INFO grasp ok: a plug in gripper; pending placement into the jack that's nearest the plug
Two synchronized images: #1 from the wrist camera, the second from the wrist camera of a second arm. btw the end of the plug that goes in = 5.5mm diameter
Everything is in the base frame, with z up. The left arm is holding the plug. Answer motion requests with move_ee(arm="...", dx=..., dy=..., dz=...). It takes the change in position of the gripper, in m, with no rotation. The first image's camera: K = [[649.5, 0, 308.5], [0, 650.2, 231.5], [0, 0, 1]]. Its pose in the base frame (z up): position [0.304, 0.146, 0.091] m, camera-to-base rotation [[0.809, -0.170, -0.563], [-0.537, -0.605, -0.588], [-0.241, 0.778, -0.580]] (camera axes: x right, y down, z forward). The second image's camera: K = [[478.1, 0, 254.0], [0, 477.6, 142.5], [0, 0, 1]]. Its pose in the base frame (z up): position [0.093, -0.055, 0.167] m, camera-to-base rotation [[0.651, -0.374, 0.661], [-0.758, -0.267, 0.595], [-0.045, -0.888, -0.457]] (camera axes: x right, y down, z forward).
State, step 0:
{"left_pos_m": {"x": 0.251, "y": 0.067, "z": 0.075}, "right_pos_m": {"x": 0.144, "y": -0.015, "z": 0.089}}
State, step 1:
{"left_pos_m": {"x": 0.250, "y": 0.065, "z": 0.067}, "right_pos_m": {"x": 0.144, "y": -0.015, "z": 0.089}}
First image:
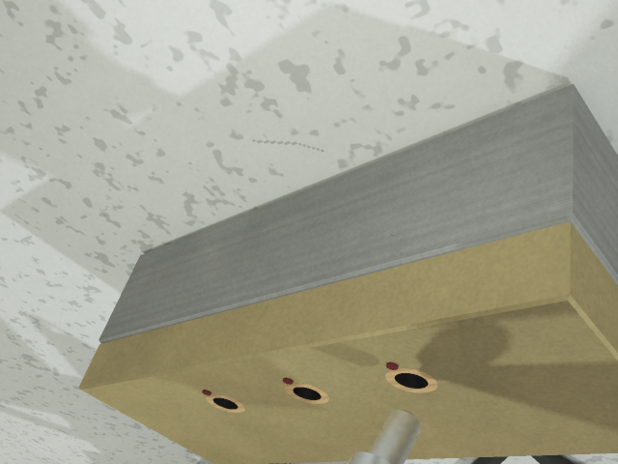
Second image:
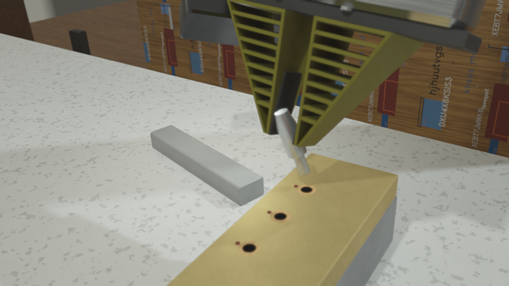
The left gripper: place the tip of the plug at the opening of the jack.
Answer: move_ee(arm="left", dx=-0.001, dy=-0.002, dz=-0.008)
